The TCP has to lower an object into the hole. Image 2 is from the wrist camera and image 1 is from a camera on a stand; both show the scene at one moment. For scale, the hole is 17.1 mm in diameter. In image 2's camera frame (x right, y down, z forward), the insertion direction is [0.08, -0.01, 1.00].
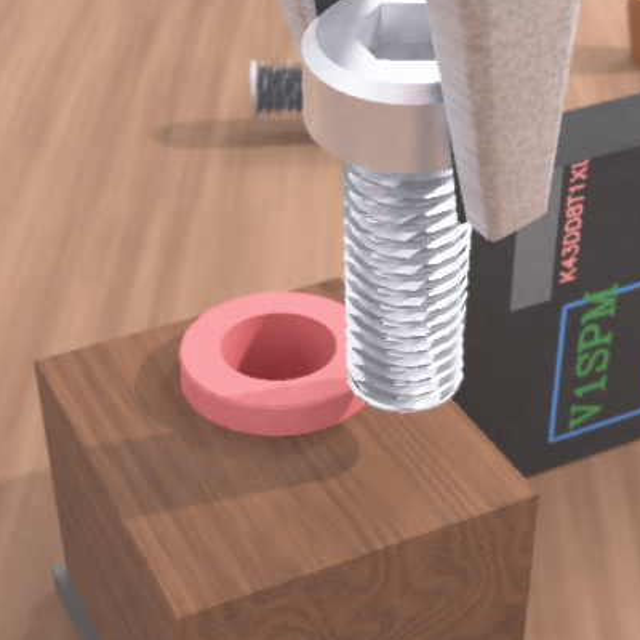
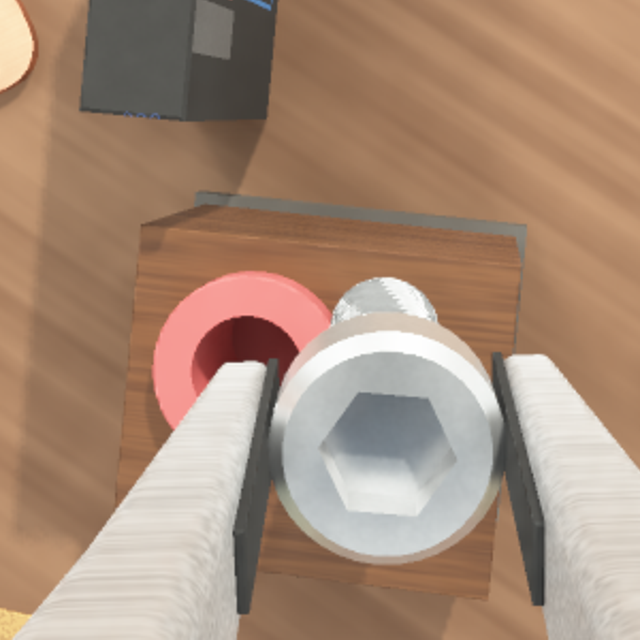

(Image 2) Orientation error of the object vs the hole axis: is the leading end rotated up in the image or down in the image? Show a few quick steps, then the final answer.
Leading end at (383, 329)
50 mm back along its center line: (387, 445)
If it were straight, that would be at (342, 412)
The difference has a component of 32.6 px down in the image
At about 9.53 px/mm, that's 32.6 / 9.53 = 3.4 mm
Its tail end leans asin(3.4 / 50) = 4° that way, so its leading end points up in the image
Answer: Up
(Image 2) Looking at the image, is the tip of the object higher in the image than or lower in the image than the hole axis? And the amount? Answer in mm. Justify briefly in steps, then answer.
Leading end at (383, 329), hole at (247, 372)
Gap along the axis ≈ 4.6 mm
Pushed straight in, it lands at (386, 323)
Its miss has a component of 51.1 px up in the image
Scale that way ≈ 6.69 px/mm
Offset = 51.1 / 6.69 = 7.6 mm
Answer: Higher, 7.6 mm
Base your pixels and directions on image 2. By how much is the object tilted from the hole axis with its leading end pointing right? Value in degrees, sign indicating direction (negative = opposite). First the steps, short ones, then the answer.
Leading end at (383, 329)
50 mm back along its center line: (387, 445)
If it were straight, that would be at (342, 412)
The difference has a component of 44.2 px right
At about 9.52 px/mm, that's 44.2 / 9.52 = 4.6 mm
Its tail end leans asin(4.6 / 50) = 5° that way, so its leading end points left
Answer: -5
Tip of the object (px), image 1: (403, 376)
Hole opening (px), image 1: (278, 345)
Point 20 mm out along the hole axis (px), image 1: (274, 227)
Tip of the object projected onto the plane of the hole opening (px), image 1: (402, 403)
